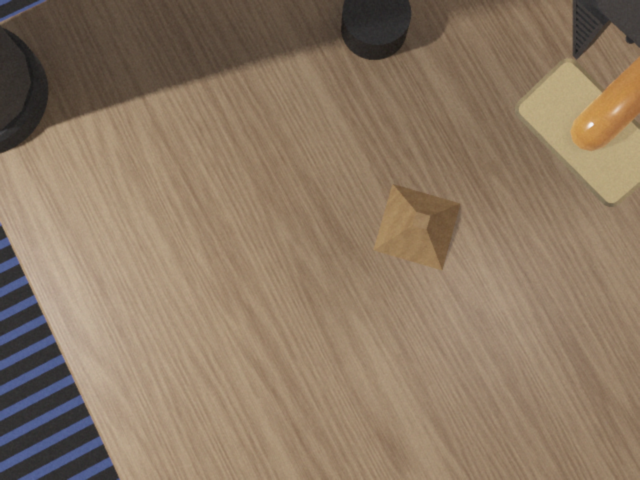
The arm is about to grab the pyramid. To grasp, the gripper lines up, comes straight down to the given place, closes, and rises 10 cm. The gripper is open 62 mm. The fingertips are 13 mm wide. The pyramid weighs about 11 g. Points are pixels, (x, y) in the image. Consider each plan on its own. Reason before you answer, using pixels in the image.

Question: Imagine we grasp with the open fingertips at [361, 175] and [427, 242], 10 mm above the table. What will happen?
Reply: Way in: a finger hits the pyramid at [430, 239].
Answer: A finger hits the pyramid on the way in.

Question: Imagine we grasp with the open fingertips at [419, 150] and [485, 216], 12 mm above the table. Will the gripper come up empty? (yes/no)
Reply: Way in: clear.
Between the pads: nothing. They close 8 mm short of it.
Answer: yes
